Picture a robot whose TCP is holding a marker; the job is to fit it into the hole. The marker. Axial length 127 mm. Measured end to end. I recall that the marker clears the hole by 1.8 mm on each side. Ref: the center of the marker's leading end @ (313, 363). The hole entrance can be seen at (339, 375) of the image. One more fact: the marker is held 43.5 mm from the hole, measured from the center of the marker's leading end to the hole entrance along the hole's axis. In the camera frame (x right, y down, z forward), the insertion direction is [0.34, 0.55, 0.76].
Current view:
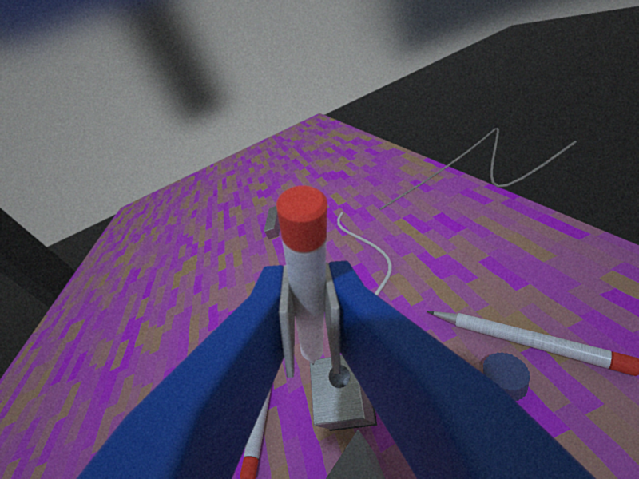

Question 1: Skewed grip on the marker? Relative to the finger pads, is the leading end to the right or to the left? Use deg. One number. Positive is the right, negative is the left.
0.0
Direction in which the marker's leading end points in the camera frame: [0.02, 0.60, 0.80]
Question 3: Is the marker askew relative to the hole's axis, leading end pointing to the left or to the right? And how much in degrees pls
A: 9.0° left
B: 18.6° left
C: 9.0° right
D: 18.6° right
B
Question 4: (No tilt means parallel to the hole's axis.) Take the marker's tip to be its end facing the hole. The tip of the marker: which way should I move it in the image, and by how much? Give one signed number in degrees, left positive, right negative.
-18.6°
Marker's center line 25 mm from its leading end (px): (312, 349)
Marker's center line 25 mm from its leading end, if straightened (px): (296, 351)
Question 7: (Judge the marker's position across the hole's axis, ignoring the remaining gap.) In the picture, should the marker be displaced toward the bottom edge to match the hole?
No
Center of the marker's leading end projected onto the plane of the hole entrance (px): (334, 378)
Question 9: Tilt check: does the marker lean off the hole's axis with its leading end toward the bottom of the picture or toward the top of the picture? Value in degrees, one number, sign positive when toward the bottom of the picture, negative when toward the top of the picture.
1.4
